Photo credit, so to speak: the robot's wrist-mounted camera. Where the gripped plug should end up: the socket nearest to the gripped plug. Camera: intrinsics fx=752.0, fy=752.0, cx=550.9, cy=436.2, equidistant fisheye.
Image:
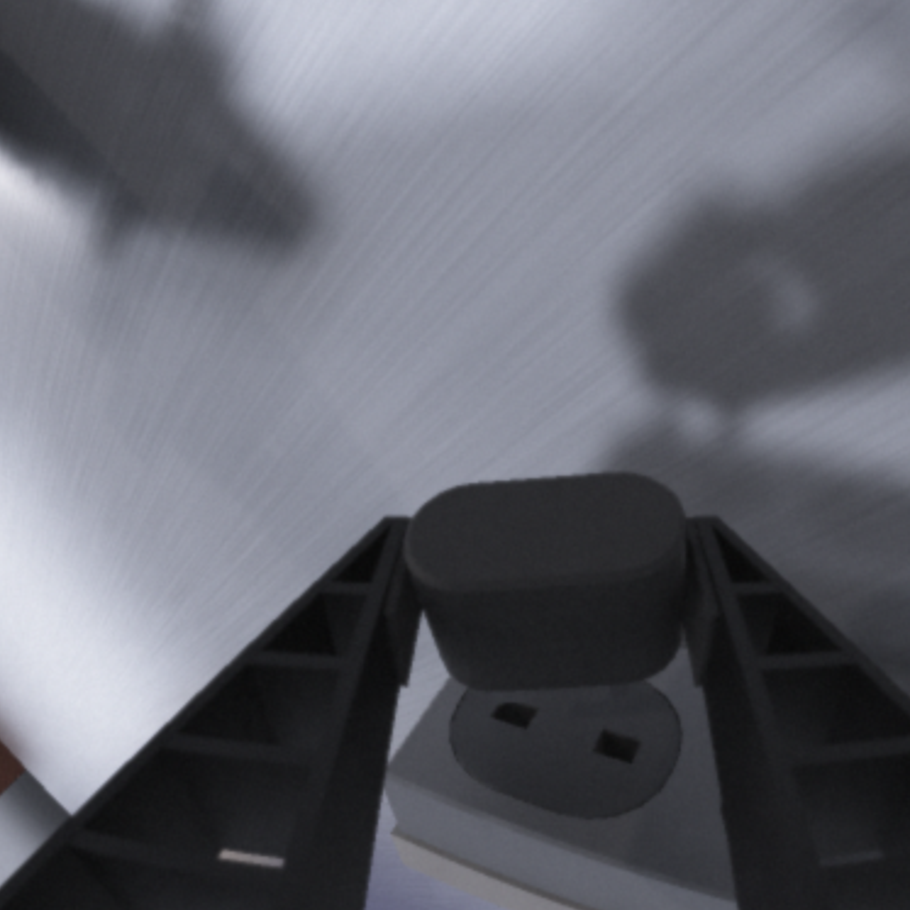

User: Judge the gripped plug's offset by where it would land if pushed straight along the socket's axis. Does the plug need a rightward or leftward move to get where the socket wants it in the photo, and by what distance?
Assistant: Leftward, 0.9 mm

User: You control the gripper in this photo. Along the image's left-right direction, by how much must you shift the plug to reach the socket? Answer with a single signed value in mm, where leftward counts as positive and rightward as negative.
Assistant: +0.9 mm

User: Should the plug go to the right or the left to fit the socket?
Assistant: It should go to the left.

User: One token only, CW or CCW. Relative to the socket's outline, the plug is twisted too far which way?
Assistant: CCW

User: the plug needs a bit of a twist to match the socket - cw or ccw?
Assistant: cw

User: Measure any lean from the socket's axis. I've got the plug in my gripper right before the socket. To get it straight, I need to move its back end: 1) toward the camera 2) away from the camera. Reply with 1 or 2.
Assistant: 2

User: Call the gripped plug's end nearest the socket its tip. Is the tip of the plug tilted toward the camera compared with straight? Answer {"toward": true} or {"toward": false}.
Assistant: {"toward": false}

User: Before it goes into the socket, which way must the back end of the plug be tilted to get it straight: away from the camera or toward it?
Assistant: The back end must be tilted 7° away from the camera.

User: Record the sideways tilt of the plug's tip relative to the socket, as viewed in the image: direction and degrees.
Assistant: Right, 4°

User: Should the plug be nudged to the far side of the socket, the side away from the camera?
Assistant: No

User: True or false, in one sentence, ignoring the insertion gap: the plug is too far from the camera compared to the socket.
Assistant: True, it is too far from the camera.

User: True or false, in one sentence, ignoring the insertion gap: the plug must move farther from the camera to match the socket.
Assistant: False, it must not move farther from the camera.
